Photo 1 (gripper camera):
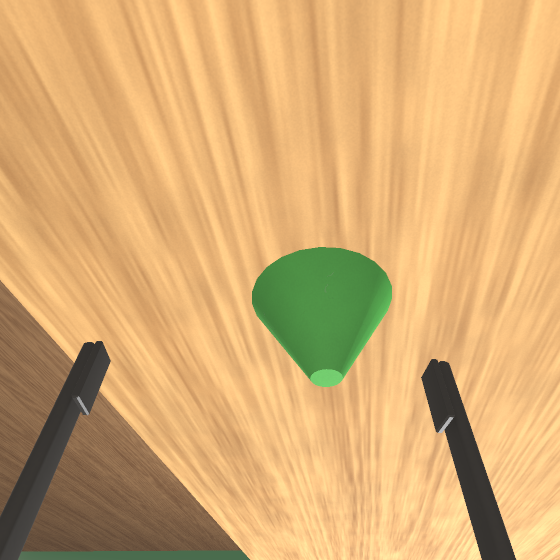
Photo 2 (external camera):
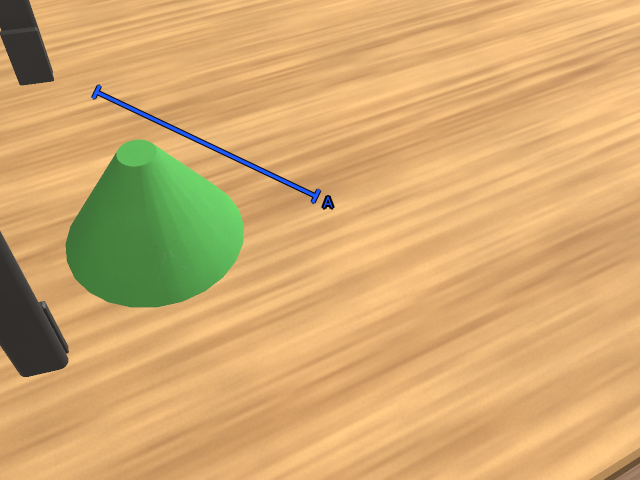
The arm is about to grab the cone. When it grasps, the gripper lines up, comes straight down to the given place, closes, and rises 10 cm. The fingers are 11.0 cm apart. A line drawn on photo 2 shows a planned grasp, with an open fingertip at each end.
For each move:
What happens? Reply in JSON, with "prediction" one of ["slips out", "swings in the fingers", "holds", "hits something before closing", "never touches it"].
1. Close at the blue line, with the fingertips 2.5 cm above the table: {"prediction": "never touches it"}
